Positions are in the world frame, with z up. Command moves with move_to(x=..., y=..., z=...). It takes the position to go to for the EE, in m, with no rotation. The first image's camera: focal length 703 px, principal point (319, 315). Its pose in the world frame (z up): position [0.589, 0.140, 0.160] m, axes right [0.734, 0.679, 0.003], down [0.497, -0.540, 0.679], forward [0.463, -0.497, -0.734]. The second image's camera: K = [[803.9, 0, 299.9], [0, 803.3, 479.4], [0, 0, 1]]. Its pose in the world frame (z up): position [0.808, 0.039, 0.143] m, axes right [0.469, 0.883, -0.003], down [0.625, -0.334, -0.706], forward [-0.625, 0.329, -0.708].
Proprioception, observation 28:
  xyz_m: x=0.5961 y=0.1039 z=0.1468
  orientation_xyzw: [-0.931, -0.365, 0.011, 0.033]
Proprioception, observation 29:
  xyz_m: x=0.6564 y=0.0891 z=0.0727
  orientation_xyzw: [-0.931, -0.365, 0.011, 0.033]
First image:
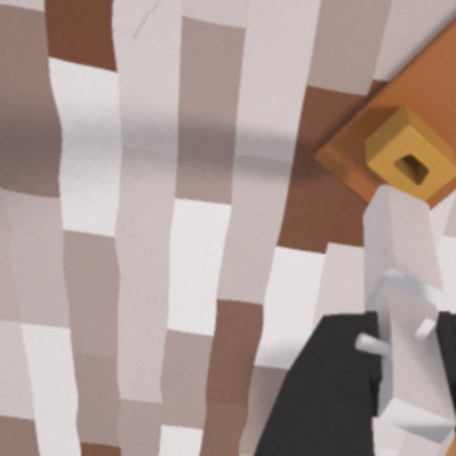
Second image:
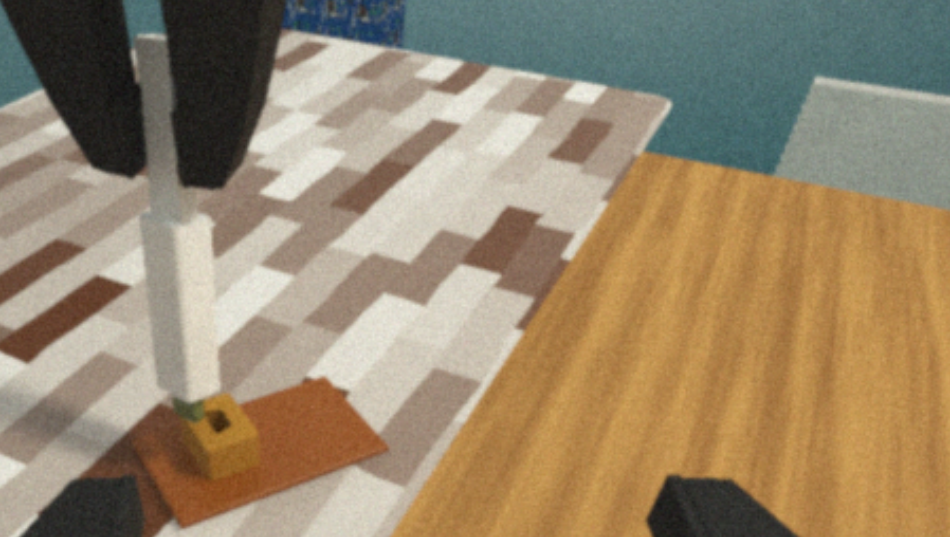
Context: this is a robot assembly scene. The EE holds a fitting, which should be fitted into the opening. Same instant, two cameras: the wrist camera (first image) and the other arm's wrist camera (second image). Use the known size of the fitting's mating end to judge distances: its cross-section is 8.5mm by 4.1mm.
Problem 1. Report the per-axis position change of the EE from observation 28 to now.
x=0.0603 y=-0.0148 z=-0.0741
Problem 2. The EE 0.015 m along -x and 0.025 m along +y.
move_to(x=0.6414, y=0.1141, z=0.0727)
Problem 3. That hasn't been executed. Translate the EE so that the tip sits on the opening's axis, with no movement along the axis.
move_to(x=0.6558, y=0.0961, z=0.0727)
